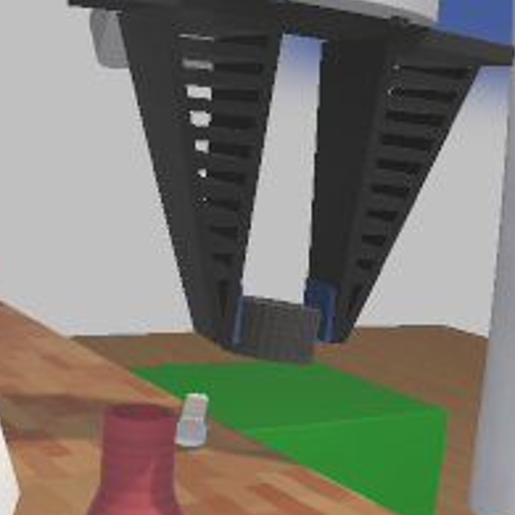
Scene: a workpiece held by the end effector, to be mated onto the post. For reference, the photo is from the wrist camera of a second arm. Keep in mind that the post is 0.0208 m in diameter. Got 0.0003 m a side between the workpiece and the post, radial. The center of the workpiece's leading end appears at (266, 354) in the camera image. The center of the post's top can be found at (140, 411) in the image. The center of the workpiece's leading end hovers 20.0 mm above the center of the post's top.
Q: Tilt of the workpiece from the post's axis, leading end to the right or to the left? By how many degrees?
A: 4.8° left

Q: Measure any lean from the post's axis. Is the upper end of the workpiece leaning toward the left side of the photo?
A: No

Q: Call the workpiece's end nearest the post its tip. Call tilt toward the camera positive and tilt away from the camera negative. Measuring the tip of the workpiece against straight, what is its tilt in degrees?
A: +4.1°

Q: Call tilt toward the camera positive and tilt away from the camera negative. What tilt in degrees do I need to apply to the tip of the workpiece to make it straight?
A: -4.1°

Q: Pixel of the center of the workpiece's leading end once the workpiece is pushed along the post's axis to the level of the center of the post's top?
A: (260, 426)

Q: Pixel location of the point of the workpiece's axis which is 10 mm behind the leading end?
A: (272, 317)

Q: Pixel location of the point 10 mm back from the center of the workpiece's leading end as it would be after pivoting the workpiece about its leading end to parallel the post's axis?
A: (269, 317)

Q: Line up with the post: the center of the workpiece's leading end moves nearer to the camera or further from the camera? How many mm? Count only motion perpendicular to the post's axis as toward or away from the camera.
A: Unclear from this view: somewhere between 1.0 mm further and 12.0 mm further. I'd look again from closer, or from another side.

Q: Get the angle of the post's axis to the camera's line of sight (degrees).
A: 74.5

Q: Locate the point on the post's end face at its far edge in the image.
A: (142, 402)

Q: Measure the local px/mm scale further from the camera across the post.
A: 1.0
